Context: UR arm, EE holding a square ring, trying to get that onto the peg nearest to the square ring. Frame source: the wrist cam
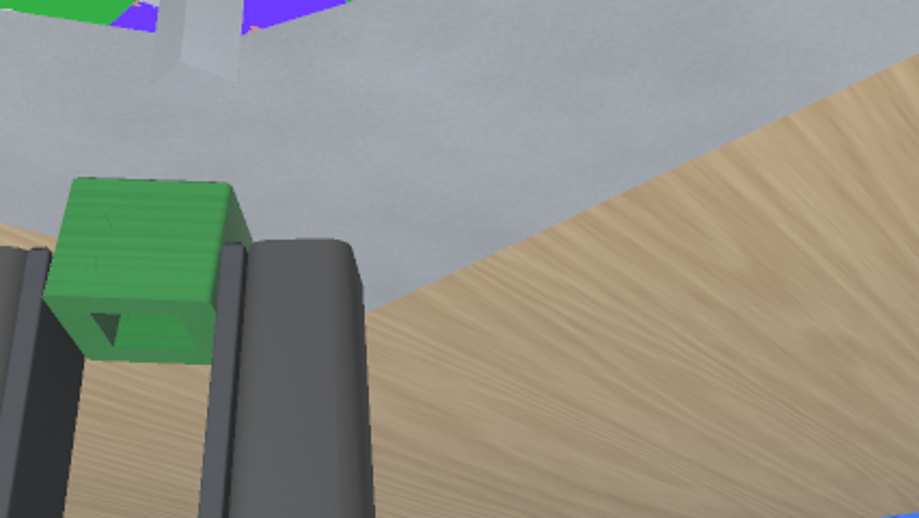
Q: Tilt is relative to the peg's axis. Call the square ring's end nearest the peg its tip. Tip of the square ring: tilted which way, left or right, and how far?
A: 5° to the right
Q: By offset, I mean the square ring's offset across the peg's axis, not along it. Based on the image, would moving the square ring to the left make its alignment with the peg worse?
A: Yes
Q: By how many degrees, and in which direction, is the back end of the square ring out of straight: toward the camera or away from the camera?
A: 2°, toward the camera
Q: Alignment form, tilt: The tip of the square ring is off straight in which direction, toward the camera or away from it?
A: The tip is off straight by 2° away from the camera.
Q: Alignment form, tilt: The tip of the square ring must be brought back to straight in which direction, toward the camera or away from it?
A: The tip must be brought back 2° toward the camera.
